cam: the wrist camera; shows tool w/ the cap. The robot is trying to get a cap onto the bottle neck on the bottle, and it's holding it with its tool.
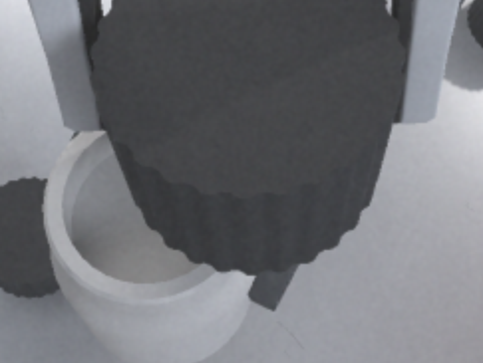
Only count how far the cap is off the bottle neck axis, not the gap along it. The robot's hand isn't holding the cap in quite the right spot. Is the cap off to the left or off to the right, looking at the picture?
It's off to the right.
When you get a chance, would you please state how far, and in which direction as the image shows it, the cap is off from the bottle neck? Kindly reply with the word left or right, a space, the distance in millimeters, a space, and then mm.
right 17 mm
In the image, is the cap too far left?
No
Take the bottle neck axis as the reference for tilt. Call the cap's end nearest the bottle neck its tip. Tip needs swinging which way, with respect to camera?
Away from the camera.
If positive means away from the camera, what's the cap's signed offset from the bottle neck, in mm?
+3 mm
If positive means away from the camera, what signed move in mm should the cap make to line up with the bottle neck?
-3 mm
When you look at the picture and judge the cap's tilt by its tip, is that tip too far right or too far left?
The tip is too far right.
